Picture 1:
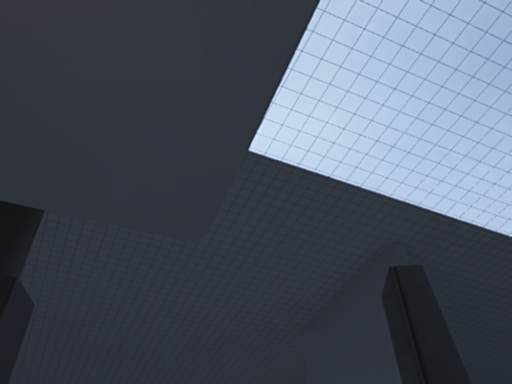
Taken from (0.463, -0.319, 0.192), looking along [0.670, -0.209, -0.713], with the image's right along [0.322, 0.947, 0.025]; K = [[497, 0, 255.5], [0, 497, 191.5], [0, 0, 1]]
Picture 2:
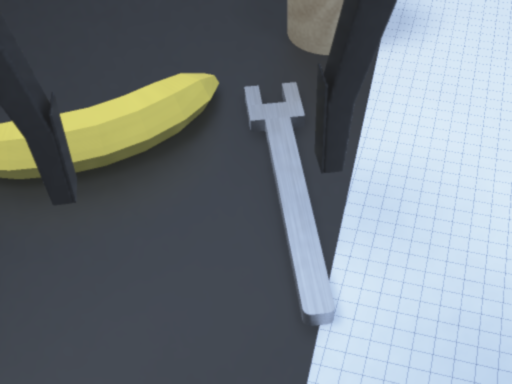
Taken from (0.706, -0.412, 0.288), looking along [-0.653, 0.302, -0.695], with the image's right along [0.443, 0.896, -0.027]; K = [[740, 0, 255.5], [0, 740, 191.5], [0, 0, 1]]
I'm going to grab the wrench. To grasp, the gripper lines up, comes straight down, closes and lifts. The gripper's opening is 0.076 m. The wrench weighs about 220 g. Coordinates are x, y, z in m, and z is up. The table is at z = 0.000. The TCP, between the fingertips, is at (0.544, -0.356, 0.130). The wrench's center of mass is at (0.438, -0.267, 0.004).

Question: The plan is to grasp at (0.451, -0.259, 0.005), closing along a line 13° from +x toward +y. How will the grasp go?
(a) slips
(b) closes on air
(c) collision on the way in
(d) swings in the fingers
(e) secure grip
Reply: c
